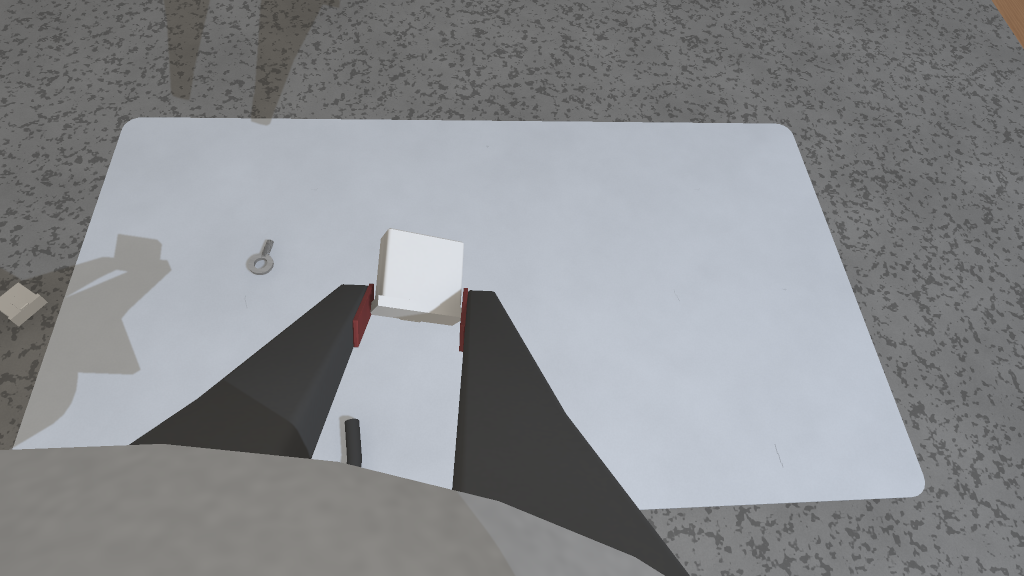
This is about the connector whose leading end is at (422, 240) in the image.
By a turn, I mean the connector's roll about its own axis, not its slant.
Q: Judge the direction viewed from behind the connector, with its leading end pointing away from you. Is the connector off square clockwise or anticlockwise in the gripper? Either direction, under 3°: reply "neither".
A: Clockwise
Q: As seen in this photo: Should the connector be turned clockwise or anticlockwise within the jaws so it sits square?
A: Anticlockwise
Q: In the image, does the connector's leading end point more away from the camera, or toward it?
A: Away
